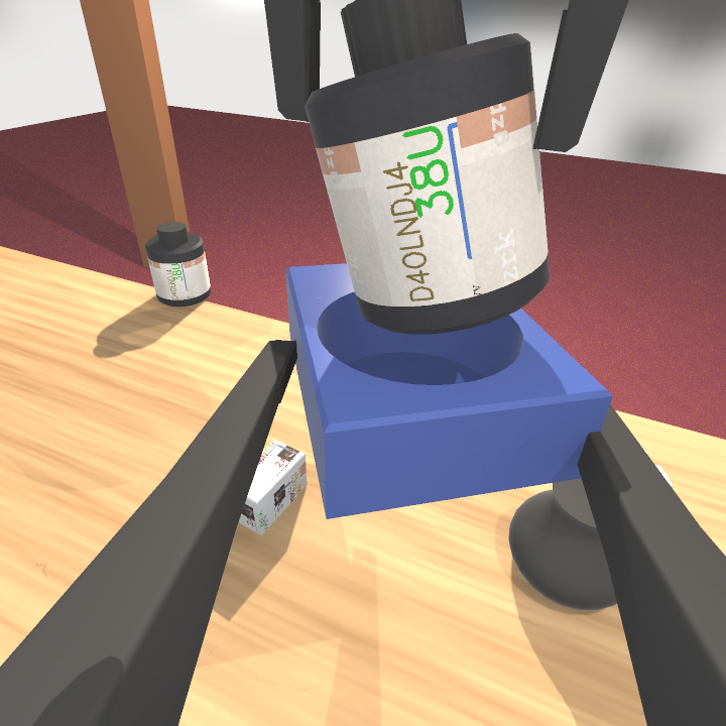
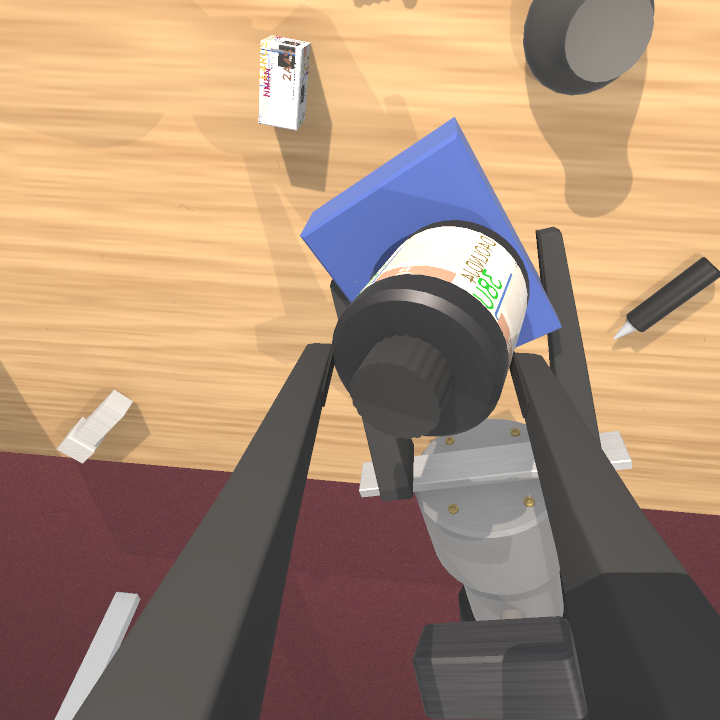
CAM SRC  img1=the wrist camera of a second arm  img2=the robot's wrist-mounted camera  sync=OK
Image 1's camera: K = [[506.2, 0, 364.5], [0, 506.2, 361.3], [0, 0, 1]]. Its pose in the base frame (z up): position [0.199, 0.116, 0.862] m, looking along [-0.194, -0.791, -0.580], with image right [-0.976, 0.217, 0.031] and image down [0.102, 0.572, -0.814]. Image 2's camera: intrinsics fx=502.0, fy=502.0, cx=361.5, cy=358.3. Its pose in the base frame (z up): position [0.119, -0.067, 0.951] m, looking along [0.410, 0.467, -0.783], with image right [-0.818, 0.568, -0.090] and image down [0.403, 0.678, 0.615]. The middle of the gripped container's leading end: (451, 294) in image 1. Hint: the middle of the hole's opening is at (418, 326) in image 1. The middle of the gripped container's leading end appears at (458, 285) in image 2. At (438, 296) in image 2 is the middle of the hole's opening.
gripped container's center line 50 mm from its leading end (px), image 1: (411, 68)
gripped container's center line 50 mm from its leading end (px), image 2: (410, 372)
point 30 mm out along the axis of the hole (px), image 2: (439, 344)
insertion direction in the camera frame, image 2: [0.11, -0.58, 0.81]
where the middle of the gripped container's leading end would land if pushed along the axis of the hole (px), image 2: (457, 277)
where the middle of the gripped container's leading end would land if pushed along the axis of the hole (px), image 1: (448, 317)
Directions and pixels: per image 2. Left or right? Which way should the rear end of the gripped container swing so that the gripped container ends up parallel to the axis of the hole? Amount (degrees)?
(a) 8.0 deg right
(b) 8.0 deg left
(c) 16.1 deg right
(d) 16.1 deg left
c
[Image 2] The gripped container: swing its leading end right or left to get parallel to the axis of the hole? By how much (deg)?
left, 16.1 deg
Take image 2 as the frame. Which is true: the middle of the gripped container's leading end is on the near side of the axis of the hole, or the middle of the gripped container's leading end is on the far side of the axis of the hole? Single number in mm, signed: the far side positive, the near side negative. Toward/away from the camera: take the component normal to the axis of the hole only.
-6.8
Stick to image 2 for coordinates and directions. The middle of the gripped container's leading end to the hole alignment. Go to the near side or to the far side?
far side
